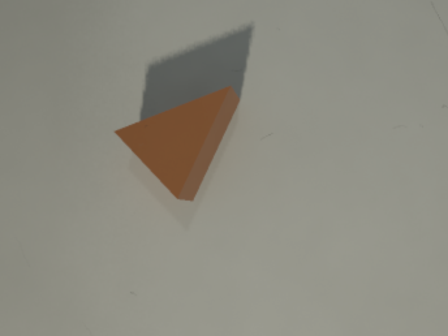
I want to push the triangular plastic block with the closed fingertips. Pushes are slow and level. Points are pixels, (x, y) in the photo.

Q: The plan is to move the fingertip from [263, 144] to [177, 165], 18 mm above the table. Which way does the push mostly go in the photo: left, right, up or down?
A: left

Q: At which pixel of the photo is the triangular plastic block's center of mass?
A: [182, 143]

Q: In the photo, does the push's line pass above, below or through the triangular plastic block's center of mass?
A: Below it

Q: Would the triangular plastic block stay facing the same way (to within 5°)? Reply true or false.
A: false
